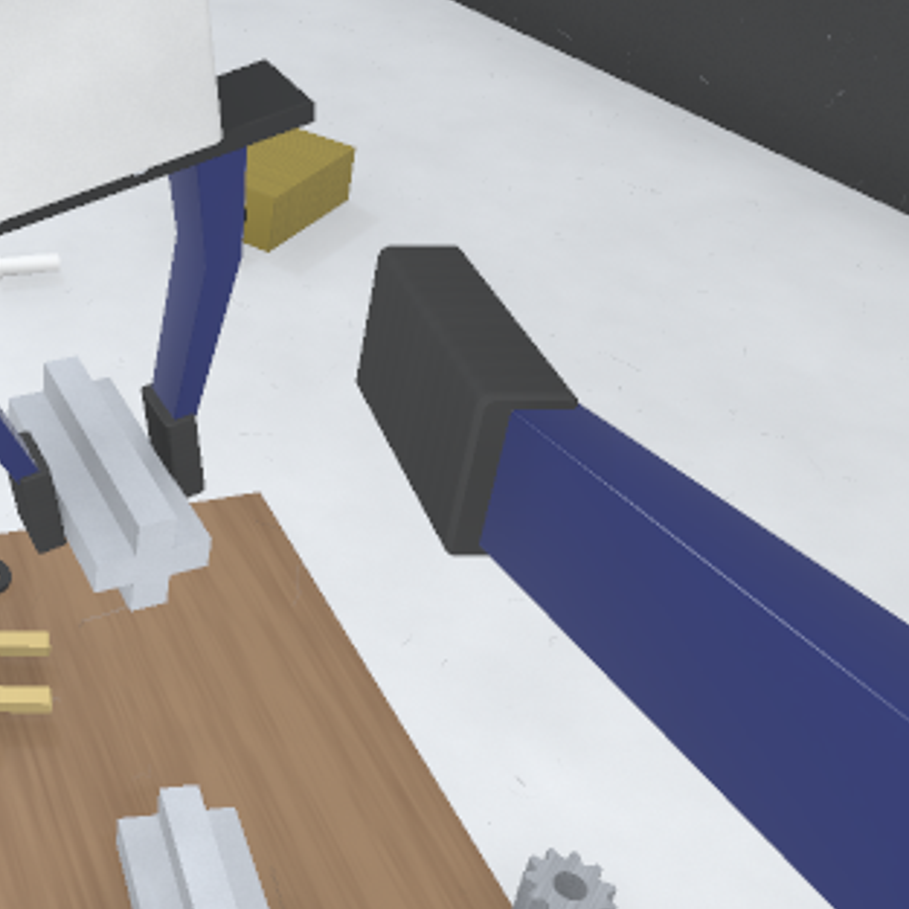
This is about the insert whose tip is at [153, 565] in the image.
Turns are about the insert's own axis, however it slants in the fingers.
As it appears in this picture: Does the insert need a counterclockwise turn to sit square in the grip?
yes
